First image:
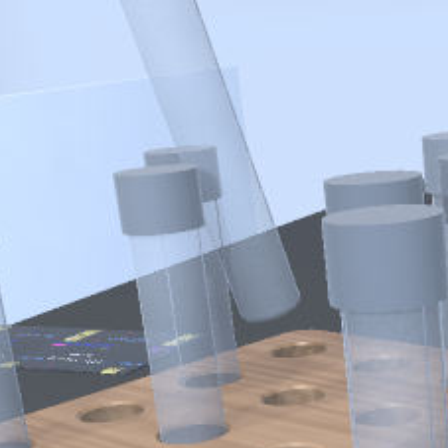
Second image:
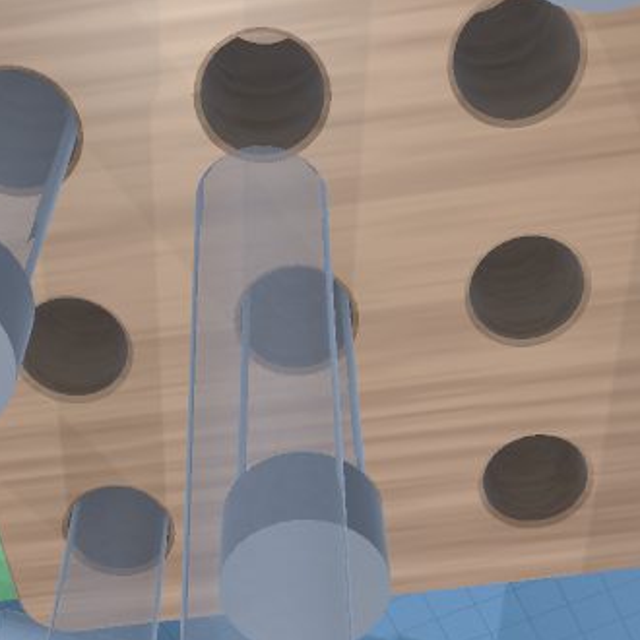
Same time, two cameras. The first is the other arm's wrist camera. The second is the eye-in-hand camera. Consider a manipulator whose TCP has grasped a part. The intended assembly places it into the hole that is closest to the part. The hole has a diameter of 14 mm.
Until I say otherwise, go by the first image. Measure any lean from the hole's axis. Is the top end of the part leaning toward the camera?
Yes
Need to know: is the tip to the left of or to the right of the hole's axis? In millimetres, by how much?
left, 3 mm
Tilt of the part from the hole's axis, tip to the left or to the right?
right
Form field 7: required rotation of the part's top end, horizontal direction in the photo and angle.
Right, 13°
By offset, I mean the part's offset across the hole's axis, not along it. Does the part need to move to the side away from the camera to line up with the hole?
Yes
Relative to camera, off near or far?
Near
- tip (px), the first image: (271, 308)
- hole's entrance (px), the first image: (293, 395)
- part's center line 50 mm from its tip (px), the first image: (187, 79)
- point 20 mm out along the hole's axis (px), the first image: (283, 306)
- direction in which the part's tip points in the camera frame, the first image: [0.27, 0.82, 0.50]
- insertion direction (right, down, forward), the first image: [0.08, 0.93, 0.35]
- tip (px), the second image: (261, 195)
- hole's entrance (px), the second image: (262, 97)
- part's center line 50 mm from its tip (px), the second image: (266, 599)
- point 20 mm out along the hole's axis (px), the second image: (261, 164)
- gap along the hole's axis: 20 mm
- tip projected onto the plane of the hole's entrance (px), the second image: (262, 124)
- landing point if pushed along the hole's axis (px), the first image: (282, 398)
